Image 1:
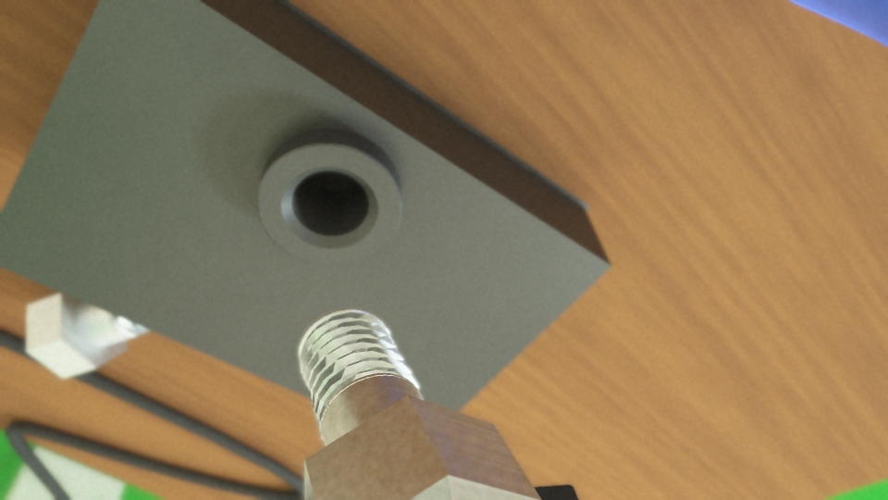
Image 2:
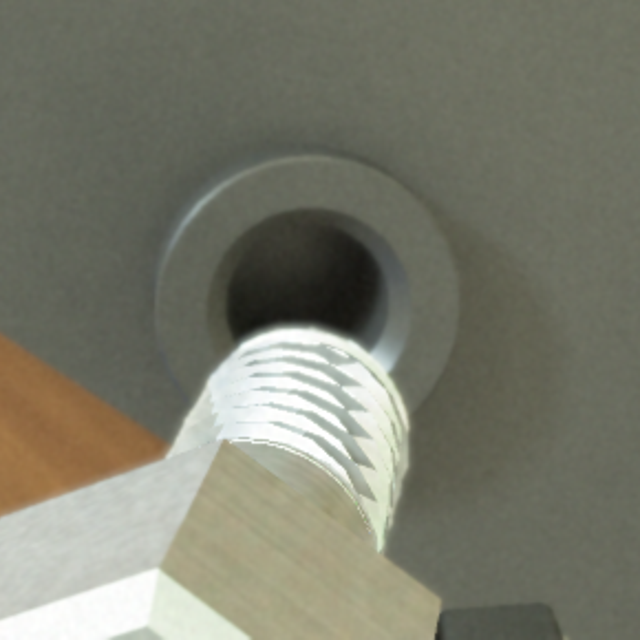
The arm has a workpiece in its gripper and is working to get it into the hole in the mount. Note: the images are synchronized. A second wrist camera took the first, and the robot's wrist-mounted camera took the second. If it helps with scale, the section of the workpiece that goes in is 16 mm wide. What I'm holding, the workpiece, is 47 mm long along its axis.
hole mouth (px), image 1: [330, 209]
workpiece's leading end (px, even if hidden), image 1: [343, 346]
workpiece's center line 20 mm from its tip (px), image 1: [375, 423]
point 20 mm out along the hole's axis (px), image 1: [324, 264]
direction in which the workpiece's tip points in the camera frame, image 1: [-0.35, -0.45, 0.82]
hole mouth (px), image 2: [309, 309]
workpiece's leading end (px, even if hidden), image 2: [306, 423]
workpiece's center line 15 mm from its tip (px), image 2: [266, 522]
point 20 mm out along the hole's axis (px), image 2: [333, 368]
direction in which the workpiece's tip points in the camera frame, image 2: [0.21, -0.22, 0.95]
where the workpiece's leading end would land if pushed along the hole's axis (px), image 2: [265, 290]
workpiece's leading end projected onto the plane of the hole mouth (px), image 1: [351, 217]
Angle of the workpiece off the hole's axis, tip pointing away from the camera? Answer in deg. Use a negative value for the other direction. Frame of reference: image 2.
-1.5
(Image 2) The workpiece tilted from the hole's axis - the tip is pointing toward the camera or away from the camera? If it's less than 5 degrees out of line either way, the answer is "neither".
neither
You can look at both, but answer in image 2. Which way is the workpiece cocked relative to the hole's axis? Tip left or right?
right
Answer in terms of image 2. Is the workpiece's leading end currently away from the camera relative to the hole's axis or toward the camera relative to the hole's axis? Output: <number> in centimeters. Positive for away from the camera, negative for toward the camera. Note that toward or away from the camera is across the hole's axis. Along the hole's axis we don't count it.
-0.34
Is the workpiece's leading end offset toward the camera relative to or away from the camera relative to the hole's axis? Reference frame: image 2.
toward
